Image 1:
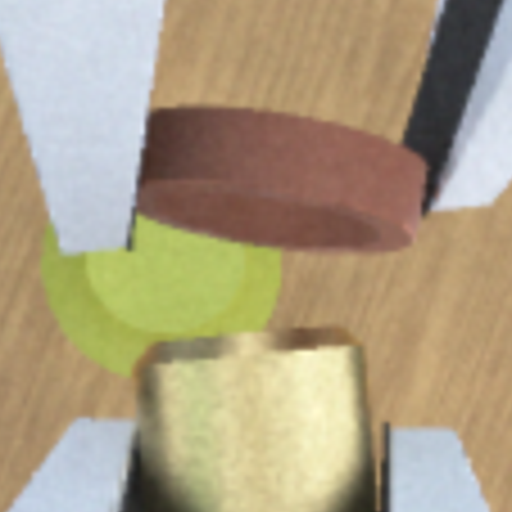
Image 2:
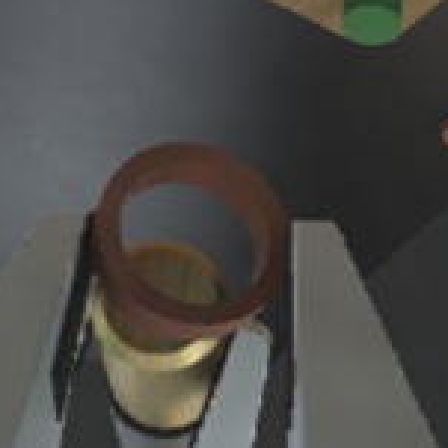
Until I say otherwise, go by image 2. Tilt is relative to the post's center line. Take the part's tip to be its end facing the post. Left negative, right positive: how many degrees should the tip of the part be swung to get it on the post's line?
15°
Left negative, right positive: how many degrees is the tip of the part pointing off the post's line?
-15°
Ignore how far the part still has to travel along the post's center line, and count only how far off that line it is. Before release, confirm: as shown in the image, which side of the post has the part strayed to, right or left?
Right
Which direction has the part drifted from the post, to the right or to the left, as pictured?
It has drifted to the right.
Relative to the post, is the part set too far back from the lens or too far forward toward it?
Too far back from the lens, 4 mm.
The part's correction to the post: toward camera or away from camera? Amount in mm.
Toward camera, 4 mm.
